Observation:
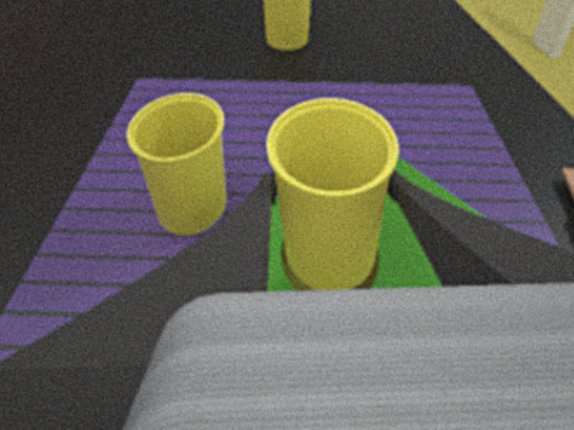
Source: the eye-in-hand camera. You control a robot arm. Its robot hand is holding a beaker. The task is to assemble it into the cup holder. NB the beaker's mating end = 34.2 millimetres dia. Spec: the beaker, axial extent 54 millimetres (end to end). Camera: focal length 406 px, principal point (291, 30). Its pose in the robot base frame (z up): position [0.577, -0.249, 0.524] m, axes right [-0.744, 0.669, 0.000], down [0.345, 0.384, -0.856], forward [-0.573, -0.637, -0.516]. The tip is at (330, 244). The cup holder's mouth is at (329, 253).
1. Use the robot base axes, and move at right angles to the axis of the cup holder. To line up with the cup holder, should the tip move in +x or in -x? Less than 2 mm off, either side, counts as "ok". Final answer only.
ok
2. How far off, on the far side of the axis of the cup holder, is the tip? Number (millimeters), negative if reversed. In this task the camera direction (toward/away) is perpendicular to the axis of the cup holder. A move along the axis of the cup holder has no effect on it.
-0.2
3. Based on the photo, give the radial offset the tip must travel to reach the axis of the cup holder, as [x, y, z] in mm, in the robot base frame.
[-0.3, -0.1, 0.0]
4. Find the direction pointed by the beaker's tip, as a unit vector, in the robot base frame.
[-0.01, 0.04, -1.00]
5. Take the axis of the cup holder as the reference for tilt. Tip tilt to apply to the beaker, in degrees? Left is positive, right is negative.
+2°
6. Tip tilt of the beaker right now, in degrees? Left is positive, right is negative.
-2°
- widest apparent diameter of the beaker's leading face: 91 px
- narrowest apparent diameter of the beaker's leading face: 85 px
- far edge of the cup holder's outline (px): (333, 210)
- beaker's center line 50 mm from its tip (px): (331, 150)
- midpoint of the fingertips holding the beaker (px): (328, 177)
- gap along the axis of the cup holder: 5.9 mm
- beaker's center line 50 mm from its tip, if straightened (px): (337, 153)
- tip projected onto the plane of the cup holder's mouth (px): (329, 253)
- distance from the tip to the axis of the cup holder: 0.3 mm
